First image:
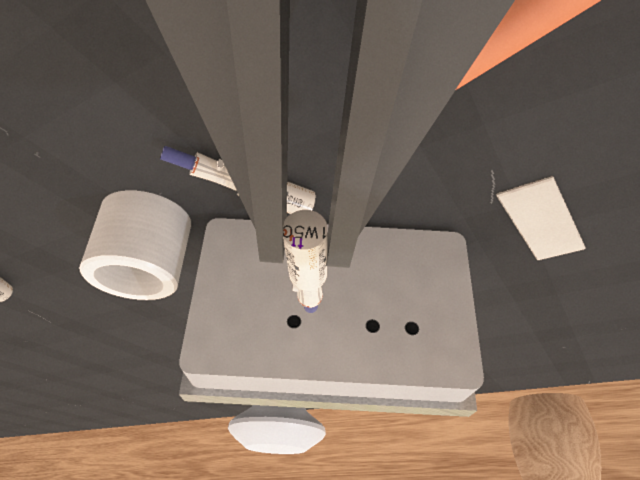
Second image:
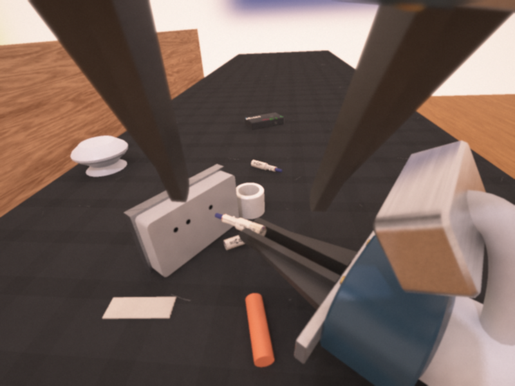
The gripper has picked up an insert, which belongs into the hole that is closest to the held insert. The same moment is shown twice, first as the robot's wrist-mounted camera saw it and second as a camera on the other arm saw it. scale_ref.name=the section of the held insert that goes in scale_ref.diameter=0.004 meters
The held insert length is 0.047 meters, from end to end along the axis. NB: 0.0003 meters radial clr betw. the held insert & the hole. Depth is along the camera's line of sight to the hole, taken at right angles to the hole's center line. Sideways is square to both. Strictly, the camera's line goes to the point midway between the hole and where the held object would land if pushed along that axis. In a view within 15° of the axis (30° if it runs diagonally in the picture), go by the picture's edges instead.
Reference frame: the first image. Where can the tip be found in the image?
[310, 306]
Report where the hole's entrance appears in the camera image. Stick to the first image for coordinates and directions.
[294, 321]
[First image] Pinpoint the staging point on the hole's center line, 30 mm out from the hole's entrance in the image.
[293, 276]
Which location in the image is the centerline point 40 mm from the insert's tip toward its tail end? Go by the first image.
[305, 243]
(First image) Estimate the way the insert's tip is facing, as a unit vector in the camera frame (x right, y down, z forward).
[0.01, 0.46, 0.89]
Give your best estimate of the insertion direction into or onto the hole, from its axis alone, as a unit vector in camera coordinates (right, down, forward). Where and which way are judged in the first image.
[-0.04, 0.52, 0.85]
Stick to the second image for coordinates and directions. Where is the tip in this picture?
[216, 215]
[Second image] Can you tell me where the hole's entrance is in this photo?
[210, 207]
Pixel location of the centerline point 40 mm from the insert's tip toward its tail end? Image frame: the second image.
[255, 229]
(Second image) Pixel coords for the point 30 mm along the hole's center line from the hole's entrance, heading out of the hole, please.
[236, 219]
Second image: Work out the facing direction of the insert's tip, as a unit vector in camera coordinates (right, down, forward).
[-0.80, -0.22, 0.56]
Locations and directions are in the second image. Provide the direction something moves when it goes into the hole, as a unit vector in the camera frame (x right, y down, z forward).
[-0.78, -0.30, 0.55]
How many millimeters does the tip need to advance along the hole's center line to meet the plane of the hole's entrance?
12 mm
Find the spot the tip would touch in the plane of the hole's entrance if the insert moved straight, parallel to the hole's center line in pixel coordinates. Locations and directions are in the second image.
[206, 210]
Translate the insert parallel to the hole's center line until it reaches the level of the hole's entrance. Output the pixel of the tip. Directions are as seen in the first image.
[310, 322]
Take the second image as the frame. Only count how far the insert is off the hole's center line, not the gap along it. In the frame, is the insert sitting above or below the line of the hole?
Below
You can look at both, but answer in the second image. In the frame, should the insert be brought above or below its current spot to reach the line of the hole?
Above
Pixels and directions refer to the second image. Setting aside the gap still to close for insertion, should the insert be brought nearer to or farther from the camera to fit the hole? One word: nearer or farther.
farther
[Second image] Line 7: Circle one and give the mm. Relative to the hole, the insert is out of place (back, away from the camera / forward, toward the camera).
Forward, toward the camera, 3 mm
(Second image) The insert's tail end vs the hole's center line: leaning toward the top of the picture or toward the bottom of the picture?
Up
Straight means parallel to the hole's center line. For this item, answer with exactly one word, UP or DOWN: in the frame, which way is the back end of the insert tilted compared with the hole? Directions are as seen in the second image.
UP
